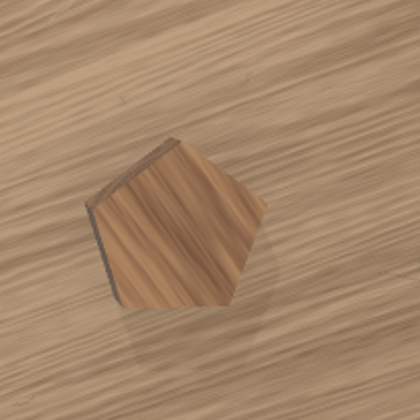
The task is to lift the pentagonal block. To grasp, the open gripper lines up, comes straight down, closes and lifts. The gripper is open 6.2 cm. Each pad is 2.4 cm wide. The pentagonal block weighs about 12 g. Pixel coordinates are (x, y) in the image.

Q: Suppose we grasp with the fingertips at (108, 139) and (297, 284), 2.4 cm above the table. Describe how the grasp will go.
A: The fingers miss it, and close on air.
